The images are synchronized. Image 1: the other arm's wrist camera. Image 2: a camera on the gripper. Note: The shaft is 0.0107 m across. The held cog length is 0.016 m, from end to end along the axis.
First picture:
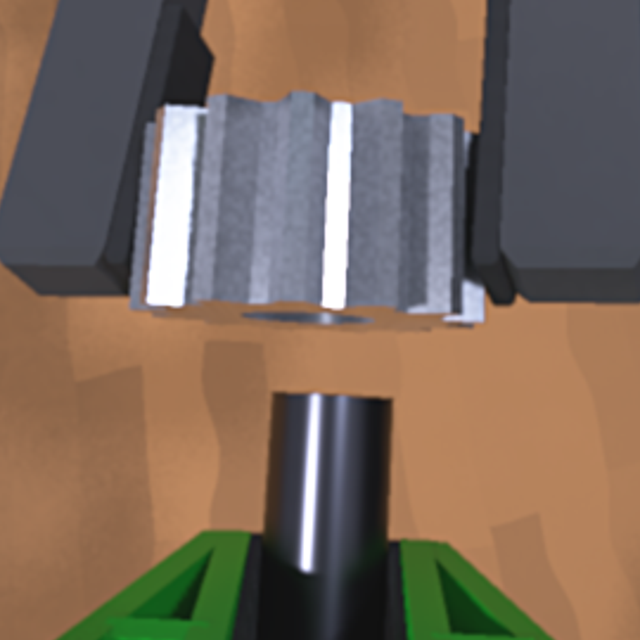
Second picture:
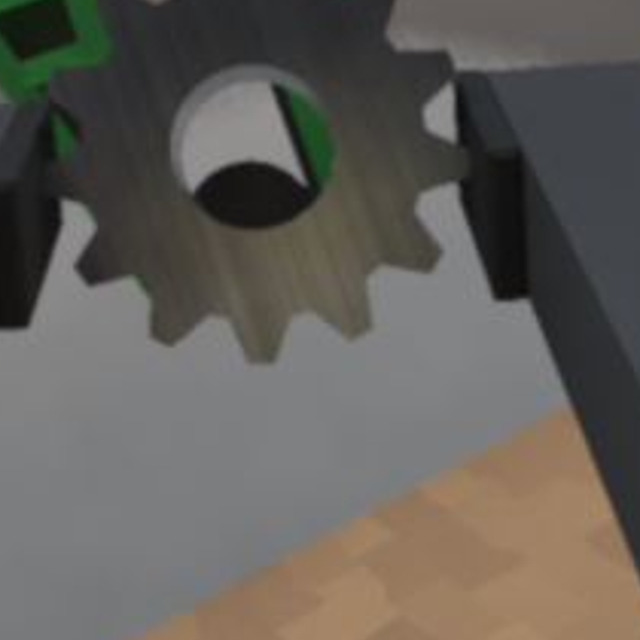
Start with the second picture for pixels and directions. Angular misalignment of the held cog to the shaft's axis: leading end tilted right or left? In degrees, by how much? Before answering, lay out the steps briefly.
Leading end at (256, 156)
10 mm back along its center line: (254, 151)
If it were straight, that would be at (251, 146)
The difference has a component of 3.0 px right
At about 13.91 px/mm, that's 3.0 / 13.91 = 0.2 mm
Its rear end leans asin(0.2 / 10) = 1° that way, so its leading end points left
=> 1° left
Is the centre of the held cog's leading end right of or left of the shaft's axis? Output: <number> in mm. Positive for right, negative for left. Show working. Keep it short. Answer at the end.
Leading end at (256, 156), shaft at (250, 228)
Gap along the axis ≈ 6.1 mm
Pushed straight on, it lands at (260, 162)
Its miss has a component of 9.8 px right
Scale that way ≈ 12.68 px/mm
Offset = 9.8 / 12.68 = 0.8 mm
=> 0.8
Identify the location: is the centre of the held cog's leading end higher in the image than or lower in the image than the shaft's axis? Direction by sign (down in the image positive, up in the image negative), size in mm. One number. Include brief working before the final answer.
Leading end at (256, 156), shaft at (250, 228)
Gap along the axis ≈ 6.1 mm
Pushed straight on, it lands at (260, 162)
Its miss has a component of 66.0 px up in the image
Scale that way ≈ 12.64 px/mm
Offset = 66.0 / 12.64 = 5.2 mm
=> -5.2
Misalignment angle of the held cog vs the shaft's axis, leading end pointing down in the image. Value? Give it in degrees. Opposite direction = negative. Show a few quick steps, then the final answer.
Leading end at (256, 156)
10 mm back along its center line: (254, 151)
If it were straight, that would be at (251, 146)
The difference has a component of 4.4 px down in the image
At about 13.85 px/mm, that's 4.4 / 13.85 = 0.3 mm
Its rear end leans asin(0.3 / 10) = 2° that way, so its leading end points up in the image
=> -2
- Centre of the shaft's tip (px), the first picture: (332, 394)
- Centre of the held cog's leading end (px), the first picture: (307, 318)
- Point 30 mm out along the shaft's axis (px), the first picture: (350, 61)
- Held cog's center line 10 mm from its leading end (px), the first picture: (313, 200)
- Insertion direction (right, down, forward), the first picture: [-0.05, 0.96, -0.29]
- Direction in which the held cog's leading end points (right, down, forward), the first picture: [-0.04, 0.94, -0.33]
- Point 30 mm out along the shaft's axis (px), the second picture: (230, 209)
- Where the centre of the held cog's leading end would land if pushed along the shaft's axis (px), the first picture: (303, 393)
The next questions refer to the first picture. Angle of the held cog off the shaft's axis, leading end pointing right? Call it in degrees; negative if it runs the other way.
1
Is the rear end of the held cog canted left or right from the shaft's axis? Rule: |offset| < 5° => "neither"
neither
